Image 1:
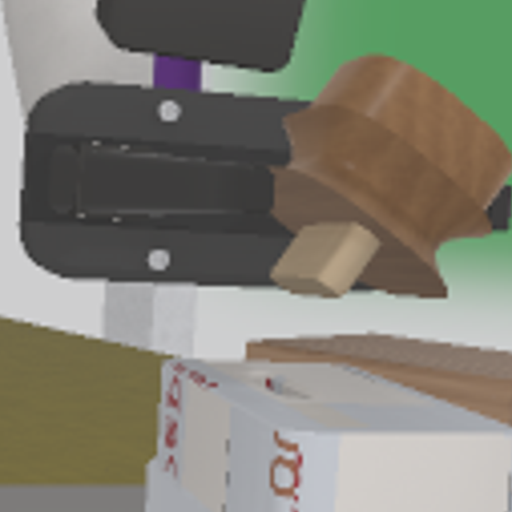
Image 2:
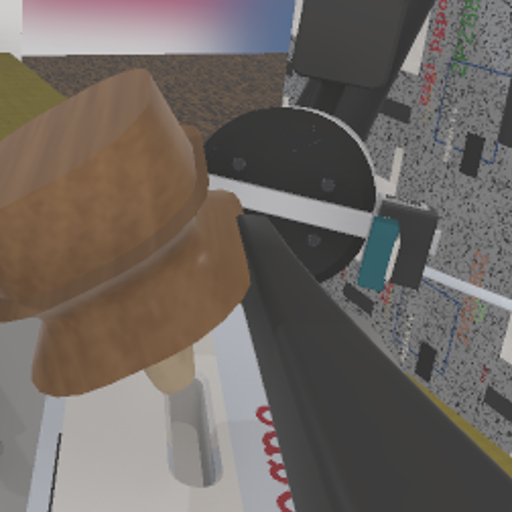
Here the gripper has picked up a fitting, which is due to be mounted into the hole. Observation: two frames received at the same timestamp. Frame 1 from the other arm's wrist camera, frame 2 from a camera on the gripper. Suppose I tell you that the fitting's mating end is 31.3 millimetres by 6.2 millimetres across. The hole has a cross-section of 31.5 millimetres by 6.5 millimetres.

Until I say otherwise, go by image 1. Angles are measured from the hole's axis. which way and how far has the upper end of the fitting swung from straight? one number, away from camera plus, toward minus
+14.6°
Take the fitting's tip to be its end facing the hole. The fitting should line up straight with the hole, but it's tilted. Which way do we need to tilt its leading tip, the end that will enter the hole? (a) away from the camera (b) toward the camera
a
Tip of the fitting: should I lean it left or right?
Right.
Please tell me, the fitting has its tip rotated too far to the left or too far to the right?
Too far to the left.
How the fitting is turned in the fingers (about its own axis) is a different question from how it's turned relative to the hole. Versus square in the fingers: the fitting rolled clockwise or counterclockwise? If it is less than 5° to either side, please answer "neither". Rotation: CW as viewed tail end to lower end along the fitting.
neither
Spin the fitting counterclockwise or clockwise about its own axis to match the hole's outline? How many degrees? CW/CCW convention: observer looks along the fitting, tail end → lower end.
1.9° counterclockwise
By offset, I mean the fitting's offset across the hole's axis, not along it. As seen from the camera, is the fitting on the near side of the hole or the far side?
far
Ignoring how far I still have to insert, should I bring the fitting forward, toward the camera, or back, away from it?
I should bring it forward.
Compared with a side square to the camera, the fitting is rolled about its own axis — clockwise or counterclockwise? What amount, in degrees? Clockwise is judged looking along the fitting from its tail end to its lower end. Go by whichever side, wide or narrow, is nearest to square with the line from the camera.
15.5° counterclockwise
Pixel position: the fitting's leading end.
(303, 286)
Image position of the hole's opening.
(276, 383)
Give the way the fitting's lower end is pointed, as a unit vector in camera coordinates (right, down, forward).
[-0.57, 0.81, -0.14]
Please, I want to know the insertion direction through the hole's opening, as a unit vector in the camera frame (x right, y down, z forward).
[-0.07, 0.99, 0.10]
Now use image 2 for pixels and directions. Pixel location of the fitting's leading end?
(175, 335)
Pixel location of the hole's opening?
(190, 420)
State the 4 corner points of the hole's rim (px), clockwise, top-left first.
(167, 370), (202, 372), (218, 483), (175, 480)
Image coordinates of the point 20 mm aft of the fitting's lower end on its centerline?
(112, 238)
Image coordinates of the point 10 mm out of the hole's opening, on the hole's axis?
(196, 370)
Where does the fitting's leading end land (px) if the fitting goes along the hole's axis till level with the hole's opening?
(166, 424)
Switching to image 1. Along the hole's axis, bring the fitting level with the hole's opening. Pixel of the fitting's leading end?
(296, 382)
